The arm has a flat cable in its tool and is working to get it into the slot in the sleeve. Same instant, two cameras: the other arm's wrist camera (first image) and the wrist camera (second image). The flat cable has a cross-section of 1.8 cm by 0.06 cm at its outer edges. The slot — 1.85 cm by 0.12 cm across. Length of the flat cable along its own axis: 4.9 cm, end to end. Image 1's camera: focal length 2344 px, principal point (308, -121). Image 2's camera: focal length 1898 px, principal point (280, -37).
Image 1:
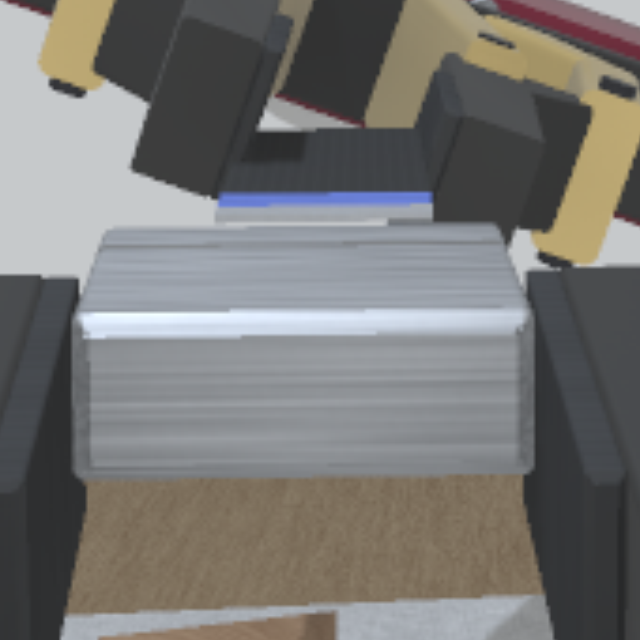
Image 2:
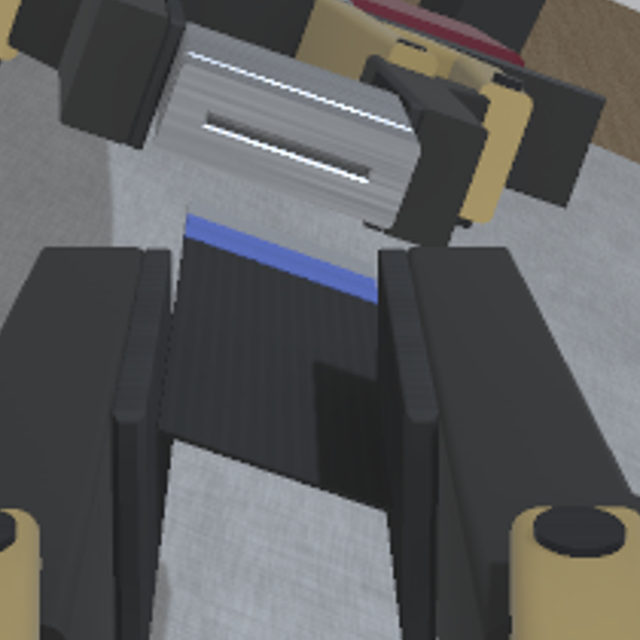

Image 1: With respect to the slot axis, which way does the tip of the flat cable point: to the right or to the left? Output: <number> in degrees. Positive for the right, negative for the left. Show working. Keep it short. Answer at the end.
Tip at (323, 217)
30 mm back along its center line: (328, 159)
If it were straight, that would be at (319, 149)
The difference has a component of 9.1 px to the right
At about 10.58 px/mm, that's 9.1 / 10.58 = 0.9 mm
Its back end leans asin(0.9 / 30) = 2° that way, so its tip points to the left
Answer: -2
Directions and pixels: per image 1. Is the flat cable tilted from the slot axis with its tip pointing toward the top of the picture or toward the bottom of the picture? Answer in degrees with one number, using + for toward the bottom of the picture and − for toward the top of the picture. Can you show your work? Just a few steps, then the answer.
Tip at (323, 217)
30 mm back along its center line: (328, 159)
If it were straight, that would be at (319, 149)
The difference has a component of 10.1 px toward the bottom of the picture
At about 10.47 px/mm, that's 10.1 / 10.47 = 1.0 mm
Its back end leans asin(1.0 / 30) = 2° that way, so its tip points toward the top of the picture
Answer: -2
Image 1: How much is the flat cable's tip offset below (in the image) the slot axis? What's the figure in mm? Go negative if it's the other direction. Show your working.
Tip at (323, 217), slot at (302, 298)
Gap along the axis ≈ 30.0 mm
Pushed straight in, it lands at (328, 311)
Its miss has a component of 13.4 px toward the bottom of the picture
Scale that way ≈ 14.28 px/mm
Offset = 13.4 / 14.28 = 0.9 mm
Answer: 0.9
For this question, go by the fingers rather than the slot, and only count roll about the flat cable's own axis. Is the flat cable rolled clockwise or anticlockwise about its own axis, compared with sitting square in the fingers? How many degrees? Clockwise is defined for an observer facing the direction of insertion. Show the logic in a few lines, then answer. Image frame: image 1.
Across its tip, its midline runs from (215, 219) to (431, 216)
Square in the fingers, that would run from (221, 181) to (425, 254)
So it's rolled about 20° clockwise
Answer: Clockwise, 20 degrees
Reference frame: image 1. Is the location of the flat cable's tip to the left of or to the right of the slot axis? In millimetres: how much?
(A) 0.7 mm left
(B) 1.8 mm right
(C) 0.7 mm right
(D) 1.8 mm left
B
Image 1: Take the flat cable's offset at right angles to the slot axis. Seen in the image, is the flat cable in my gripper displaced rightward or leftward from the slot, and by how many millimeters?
Rightward, 1.8 mm
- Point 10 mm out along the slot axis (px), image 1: (302, 264)
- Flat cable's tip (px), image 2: (280, 235)
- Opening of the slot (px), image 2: (288, 147)
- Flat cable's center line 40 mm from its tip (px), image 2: (283, 418)
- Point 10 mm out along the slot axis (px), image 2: (292, 172)
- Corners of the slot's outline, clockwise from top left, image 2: (208, 114), (370, 169), (366, 180), (204, 124)
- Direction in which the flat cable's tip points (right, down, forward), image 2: [0.00, -0.18, 0.98]
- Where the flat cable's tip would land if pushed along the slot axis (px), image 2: (269, 150)
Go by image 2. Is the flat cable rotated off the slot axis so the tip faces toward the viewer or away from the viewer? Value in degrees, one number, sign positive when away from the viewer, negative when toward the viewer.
-1
